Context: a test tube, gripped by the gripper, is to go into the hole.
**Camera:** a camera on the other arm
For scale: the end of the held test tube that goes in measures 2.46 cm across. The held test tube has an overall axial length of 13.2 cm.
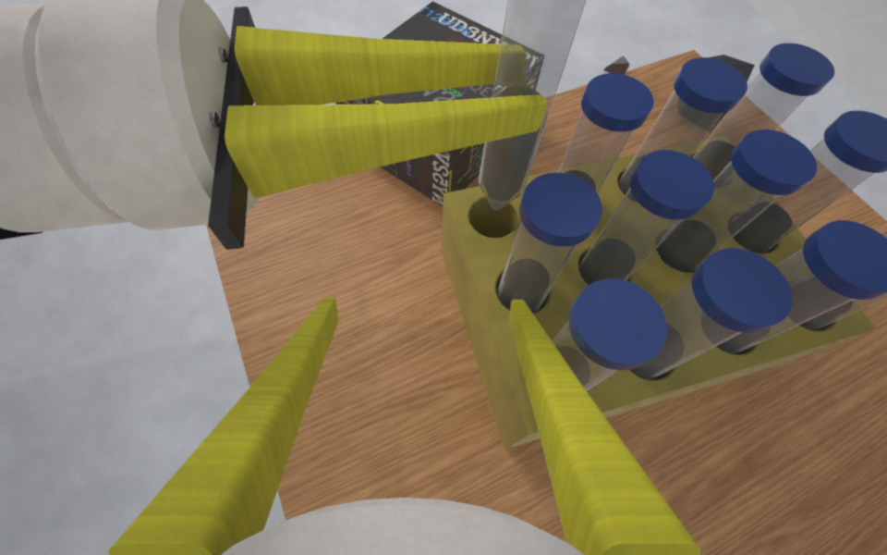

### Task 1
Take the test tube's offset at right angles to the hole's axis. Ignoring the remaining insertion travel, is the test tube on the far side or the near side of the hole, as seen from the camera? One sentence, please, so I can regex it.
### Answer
It is on the far side.
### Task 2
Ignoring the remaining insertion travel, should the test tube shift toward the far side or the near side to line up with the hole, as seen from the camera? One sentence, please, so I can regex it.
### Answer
It should shift toward the near side.
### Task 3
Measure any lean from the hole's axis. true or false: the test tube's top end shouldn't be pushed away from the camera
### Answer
false
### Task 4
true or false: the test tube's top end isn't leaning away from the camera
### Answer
true
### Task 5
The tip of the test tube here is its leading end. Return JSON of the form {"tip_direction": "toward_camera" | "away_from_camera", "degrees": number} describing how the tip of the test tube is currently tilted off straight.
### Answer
{"tip_direction": "away_from_camera", "degrees": 2}
